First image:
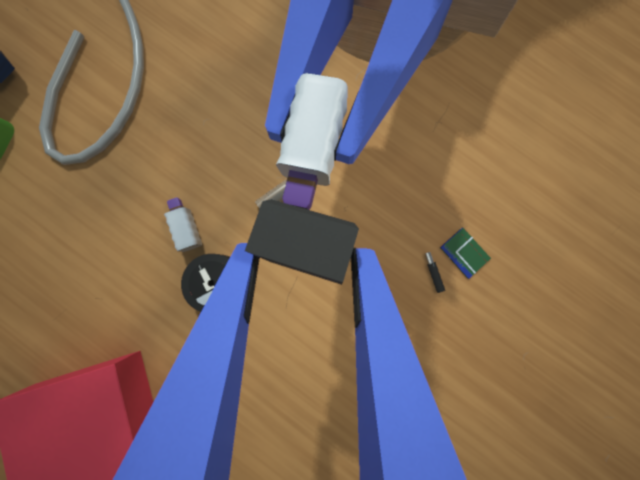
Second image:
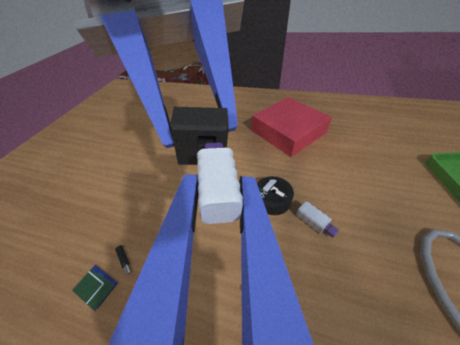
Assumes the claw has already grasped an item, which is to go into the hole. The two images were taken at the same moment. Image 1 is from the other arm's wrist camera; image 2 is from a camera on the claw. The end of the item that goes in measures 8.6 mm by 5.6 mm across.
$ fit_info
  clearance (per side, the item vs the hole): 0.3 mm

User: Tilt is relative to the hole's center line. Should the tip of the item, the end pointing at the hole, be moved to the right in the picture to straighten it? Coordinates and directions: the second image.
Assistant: Yes
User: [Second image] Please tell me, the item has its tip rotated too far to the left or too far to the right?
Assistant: Too far to the left.
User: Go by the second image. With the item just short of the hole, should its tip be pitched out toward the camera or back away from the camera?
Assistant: Out toward the camera
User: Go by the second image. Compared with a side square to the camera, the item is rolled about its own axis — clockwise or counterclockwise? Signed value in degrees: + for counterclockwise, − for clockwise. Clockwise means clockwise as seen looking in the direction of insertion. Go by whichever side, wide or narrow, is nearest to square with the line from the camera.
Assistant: -5
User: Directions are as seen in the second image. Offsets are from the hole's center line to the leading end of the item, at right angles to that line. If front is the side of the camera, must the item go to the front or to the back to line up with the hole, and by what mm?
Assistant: To the front, 2 mm.
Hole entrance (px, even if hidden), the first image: (303, 214)
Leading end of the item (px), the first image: (296, 207)
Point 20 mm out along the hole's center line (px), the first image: (323, 154)
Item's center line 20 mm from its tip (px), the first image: (311, 145)
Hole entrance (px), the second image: (207, 141)
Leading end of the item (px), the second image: (213, 146)
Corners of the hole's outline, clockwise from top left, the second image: (197, 136), (216, 136), (216, 145), (197, 145)
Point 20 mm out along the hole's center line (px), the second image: (206, 172)
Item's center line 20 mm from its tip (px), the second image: (217, 176)
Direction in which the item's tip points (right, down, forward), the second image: [-0.12, -0.73, 0.68]
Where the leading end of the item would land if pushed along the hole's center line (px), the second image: (213, 143)
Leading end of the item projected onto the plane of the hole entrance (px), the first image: (294, 213)
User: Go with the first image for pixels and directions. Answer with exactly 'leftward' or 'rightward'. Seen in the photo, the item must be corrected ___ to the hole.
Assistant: rightward
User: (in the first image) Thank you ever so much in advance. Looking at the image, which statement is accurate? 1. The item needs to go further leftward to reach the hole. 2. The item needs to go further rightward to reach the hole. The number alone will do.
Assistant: 2
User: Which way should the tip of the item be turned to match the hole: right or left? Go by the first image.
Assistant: Left
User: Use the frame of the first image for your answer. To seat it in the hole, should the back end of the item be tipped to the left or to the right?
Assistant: right
